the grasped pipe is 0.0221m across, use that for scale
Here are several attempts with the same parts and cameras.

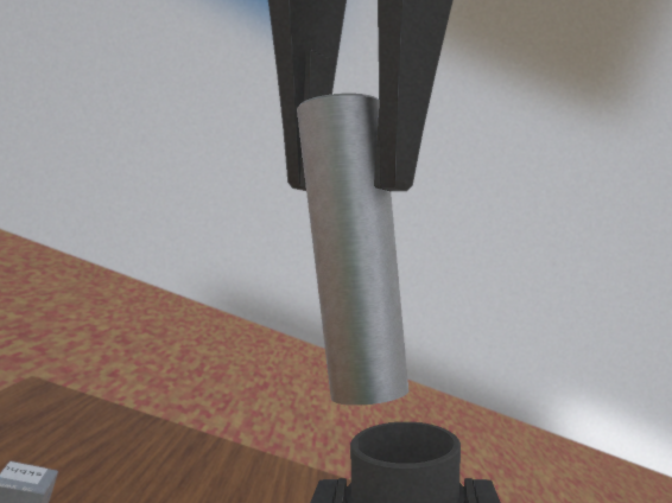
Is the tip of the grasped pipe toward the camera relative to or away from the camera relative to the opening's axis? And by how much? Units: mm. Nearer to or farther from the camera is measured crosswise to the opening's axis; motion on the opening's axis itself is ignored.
25.3 mm away

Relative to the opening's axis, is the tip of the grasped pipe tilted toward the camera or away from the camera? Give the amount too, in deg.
4 degrees toward

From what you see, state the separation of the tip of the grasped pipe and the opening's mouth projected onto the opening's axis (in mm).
3.5

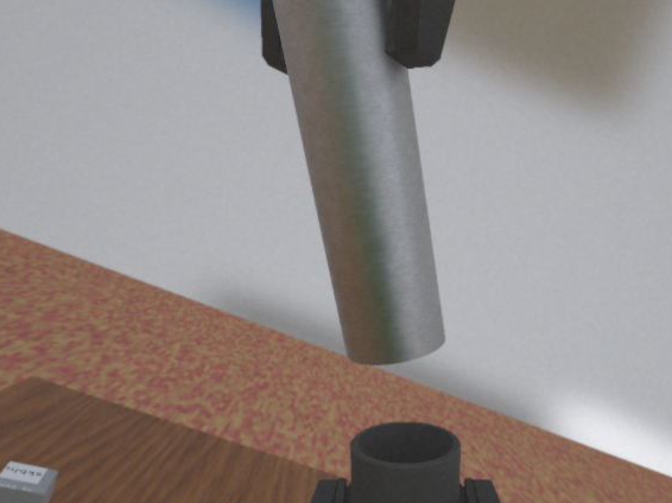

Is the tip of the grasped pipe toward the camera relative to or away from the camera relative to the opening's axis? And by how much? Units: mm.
4.6 mm toward

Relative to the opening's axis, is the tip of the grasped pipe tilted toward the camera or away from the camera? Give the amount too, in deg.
5 degrees away

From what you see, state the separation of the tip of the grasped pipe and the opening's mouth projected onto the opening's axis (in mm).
25.1

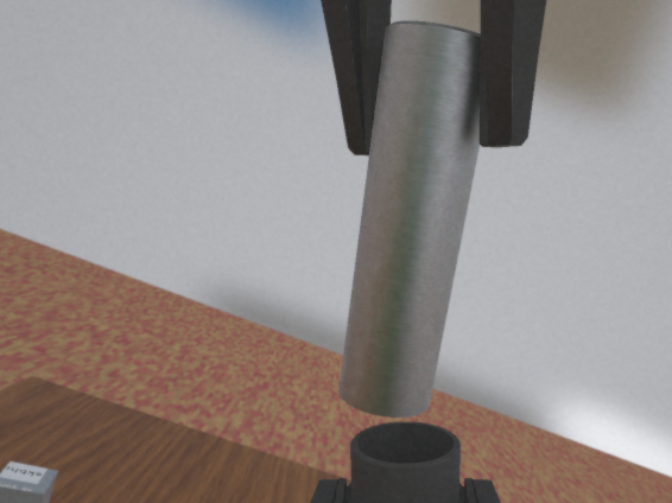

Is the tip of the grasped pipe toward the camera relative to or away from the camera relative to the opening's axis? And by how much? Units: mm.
2.7 mm away

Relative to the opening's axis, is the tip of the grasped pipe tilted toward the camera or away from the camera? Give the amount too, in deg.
5 degrees away

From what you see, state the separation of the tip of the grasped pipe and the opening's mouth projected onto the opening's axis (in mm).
10.8

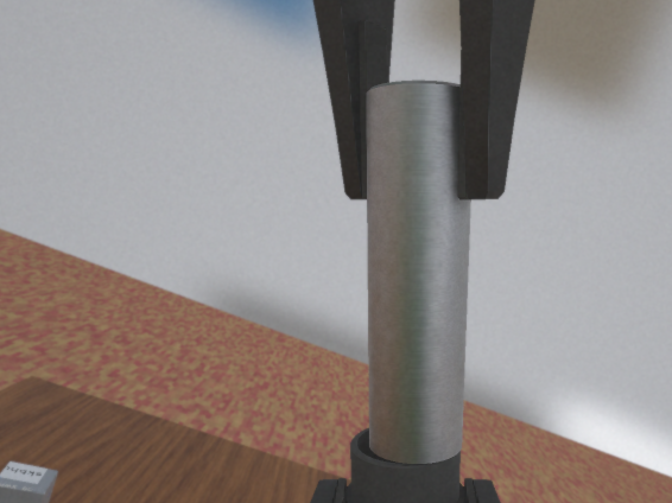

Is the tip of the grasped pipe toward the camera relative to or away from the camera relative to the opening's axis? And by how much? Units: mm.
1.7 mm toward

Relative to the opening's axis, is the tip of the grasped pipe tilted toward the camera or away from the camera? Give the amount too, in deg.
1 degree toward

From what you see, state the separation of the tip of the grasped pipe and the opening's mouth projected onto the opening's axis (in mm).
0.3
